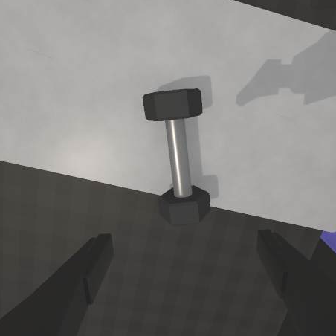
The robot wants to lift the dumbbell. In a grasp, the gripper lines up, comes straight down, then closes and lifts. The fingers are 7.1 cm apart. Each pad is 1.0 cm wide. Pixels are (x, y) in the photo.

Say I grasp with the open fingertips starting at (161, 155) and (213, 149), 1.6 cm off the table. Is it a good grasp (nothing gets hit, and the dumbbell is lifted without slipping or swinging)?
Yes.
